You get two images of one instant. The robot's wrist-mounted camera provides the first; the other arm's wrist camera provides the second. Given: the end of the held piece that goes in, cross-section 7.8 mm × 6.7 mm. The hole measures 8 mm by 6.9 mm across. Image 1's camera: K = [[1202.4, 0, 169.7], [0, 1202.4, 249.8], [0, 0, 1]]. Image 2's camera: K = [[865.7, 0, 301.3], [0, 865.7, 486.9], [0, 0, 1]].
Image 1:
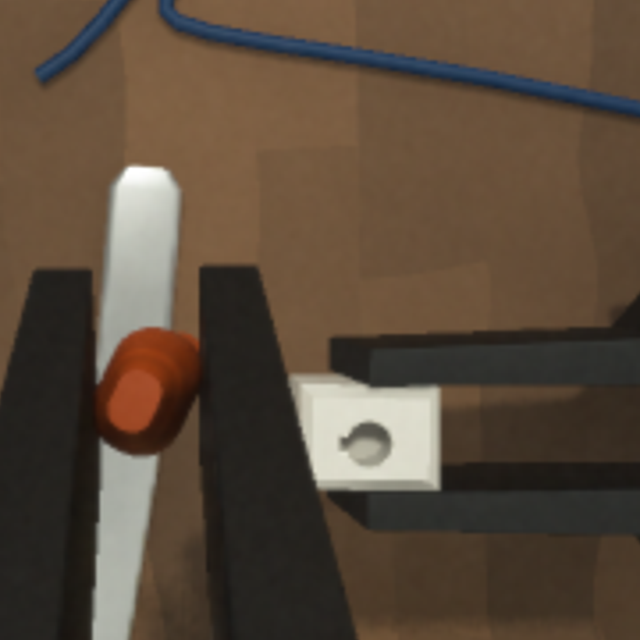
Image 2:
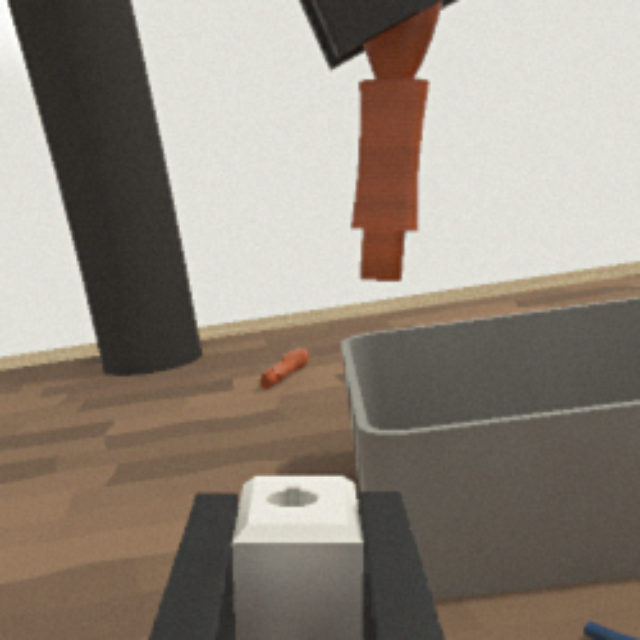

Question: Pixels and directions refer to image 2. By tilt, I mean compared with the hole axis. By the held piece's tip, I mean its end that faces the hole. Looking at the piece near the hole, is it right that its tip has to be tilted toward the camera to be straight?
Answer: No
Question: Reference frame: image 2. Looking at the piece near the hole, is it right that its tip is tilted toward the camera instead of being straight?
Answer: Yes
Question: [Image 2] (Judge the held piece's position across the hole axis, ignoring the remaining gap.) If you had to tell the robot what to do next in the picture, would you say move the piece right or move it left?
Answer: I'd say move it left.
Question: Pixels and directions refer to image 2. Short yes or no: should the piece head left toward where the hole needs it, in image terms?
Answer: Yes
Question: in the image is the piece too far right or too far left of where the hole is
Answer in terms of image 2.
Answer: too far right
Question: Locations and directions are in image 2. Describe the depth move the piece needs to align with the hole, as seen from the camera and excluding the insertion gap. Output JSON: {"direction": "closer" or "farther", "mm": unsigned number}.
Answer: {"direction": "closer", "mm": 30.6}
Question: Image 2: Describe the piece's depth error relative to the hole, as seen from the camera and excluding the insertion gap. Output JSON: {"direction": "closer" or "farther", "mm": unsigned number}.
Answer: {"direction": "farther", "mm": 30.6}
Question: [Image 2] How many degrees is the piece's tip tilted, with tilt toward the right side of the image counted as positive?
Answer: -3°
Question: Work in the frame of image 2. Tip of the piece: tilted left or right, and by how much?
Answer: Left by 3°
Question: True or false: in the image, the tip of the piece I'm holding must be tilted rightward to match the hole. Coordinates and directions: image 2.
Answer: True
